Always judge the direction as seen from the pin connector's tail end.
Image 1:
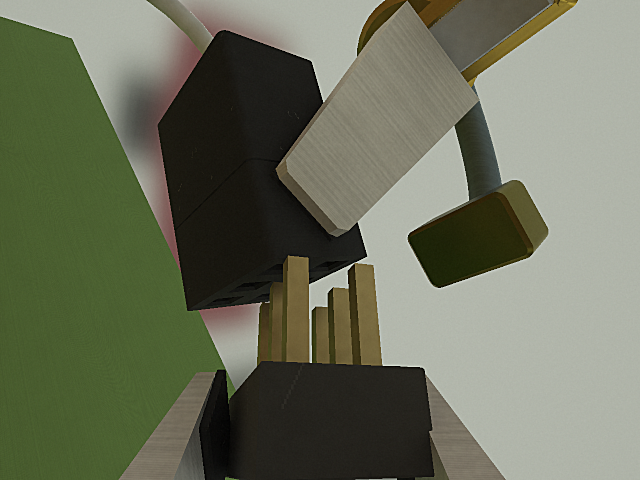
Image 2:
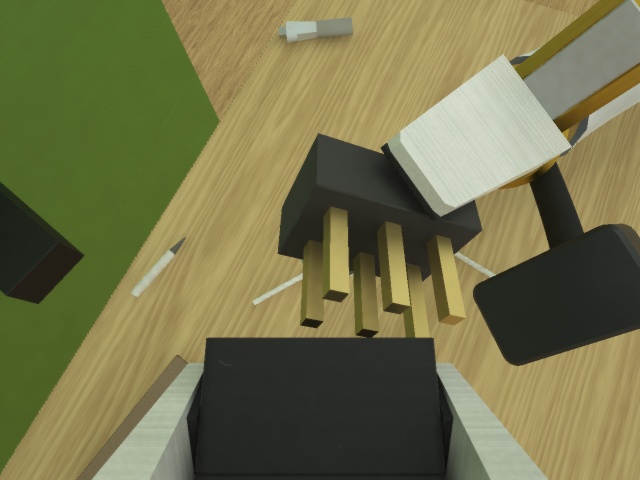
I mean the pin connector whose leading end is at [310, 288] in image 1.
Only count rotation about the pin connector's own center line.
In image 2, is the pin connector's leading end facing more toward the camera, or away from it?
toward
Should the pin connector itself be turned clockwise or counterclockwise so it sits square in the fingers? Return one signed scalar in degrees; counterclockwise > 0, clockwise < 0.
16
